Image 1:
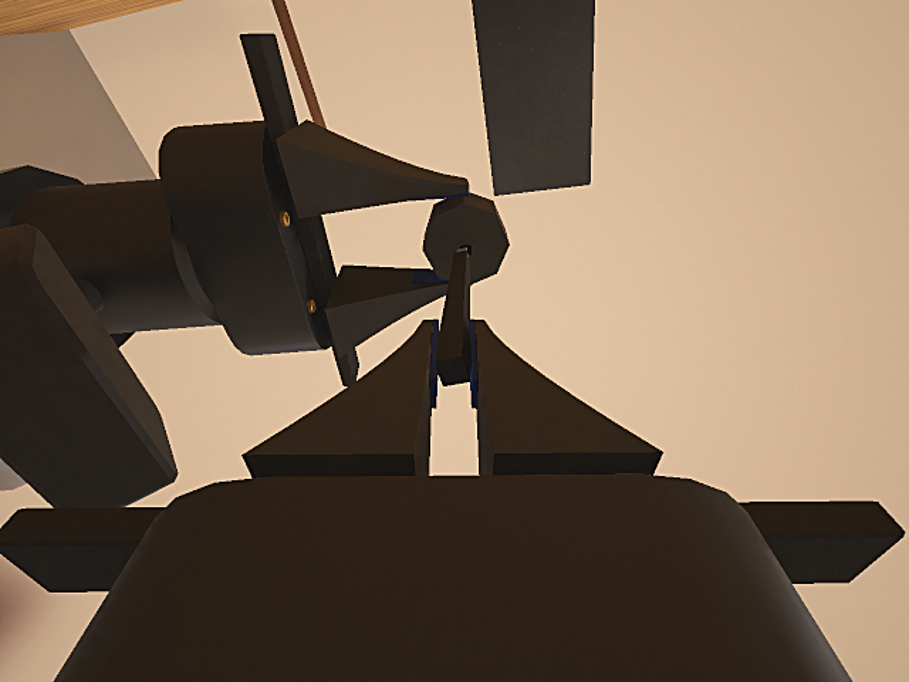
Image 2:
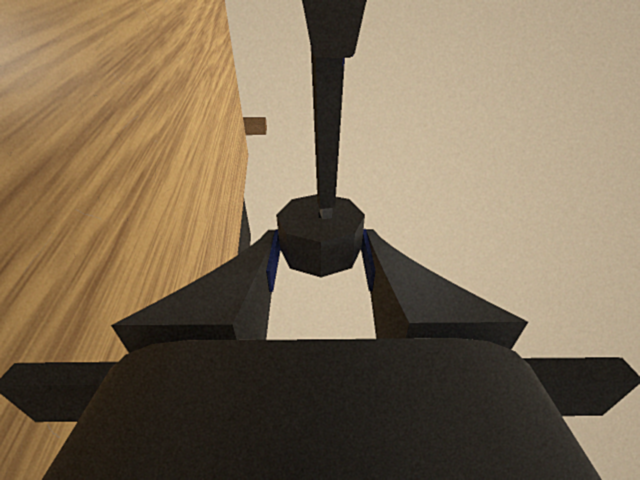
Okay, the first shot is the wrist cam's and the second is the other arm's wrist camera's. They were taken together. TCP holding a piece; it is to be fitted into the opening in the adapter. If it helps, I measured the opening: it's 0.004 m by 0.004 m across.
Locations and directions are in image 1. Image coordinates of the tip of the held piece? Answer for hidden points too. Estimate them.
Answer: x=462, y=252
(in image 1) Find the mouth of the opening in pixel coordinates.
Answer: x=465, y=250
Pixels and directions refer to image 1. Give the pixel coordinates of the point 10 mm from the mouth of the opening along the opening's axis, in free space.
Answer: x=466, y=262
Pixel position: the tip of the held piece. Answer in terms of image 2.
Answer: x=326, y=215
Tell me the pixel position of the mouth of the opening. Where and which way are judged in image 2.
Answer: x=323, y=214
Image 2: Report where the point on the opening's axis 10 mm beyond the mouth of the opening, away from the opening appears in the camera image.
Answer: x=324, y=190
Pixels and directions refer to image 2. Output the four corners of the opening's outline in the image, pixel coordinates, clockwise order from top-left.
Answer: x=318, y=211, x=329, y=211, x=329, y=217, x=318, y=217
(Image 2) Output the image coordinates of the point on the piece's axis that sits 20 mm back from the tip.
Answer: x=326, y=164
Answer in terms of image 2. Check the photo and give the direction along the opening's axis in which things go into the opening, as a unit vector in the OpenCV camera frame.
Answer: [0.00, 0.79, 0.62]
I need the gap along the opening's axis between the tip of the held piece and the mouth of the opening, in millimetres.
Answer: 0 mm
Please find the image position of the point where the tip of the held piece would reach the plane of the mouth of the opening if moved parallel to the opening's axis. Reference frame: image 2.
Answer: x=326, y=216
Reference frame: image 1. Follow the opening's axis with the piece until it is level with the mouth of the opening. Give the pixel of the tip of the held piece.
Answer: x=462, y=252
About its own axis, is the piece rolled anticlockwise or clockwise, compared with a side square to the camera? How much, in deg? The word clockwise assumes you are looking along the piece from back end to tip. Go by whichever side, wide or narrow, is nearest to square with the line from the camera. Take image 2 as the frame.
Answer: Can't tell exactly from this view: somewhere between 13° clockwise and 31° anticlockwise. I'd look again from closer, or from another side.
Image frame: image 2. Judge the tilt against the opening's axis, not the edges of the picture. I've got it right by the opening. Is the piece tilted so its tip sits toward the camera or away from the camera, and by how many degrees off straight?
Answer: Tip away from the camera, 3°
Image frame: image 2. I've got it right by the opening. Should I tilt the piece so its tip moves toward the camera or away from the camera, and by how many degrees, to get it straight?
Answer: Tip toward the camera, 3°
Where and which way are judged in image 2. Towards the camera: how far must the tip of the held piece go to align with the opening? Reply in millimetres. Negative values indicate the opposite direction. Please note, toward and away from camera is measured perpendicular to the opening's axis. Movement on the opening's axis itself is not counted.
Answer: -1
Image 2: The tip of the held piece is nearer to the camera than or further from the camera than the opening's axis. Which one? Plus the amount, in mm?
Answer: nearer, 1 mm
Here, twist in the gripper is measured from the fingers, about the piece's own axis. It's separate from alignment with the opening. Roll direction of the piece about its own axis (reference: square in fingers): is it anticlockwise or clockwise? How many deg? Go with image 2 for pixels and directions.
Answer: Hard to tell from this view: somewhere between 10° anticlockwise and 45° anticlockwise. A closer look or another angle would help.
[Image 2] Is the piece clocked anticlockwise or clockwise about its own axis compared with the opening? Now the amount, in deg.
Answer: Unclear from this view: probably between 2° anticlockwise and 37° anticlockwise. A closer look or another angle would help.
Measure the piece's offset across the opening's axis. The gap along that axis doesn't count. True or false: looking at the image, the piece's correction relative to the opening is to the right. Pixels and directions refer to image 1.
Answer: True
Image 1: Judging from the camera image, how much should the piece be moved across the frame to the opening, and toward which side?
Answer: 1 mm toward the right
